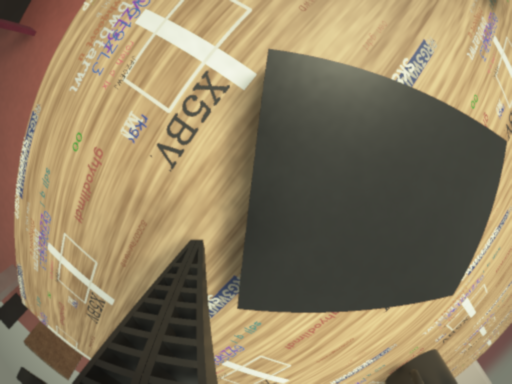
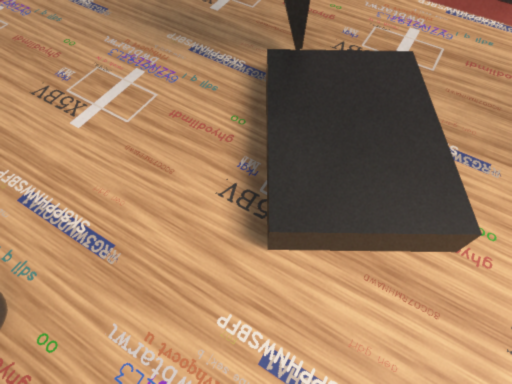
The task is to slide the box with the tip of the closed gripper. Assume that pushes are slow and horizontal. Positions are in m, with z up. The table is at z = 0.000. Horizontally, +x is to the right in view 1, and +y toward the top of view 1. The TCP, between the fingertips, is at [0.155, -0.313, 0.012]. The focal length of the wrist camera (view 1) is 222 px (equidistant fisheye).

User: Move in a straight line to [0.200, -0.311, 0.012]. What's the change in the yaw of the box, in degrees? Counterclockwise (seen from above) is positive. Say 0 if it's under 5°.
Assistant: 0

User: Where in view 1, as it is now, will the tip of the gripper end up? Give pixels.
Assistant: [291, 240]

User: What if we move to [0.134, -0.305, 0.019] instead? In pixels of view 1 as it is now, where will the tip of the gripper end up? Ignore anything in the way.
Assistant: [152, 234]

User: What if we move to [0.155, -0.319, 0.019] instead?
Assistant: [195, 262]
